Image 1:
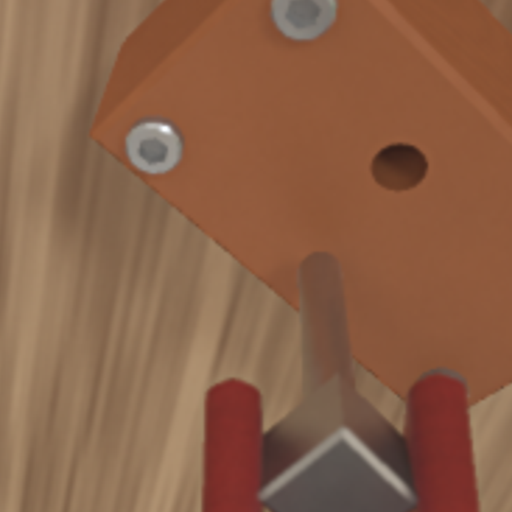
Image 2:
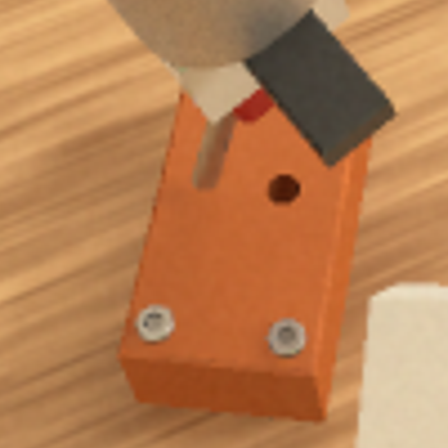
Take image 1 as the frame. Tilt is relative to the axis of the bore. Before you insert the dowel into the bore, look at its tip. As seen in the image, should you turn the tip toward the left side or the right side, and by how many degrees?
The right side, 5 degrees

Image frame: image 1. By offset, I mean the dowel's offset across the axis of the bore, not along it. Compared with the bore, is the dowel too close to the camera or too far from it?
Too far

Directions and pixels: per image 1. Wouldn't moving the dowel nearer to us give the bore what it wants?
Yes

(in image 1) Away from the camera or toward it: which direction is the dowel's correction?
Toward the camera.

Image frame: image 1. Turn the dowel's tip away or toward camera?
toward

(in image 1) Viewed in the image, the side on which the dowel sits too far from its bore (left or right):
Left
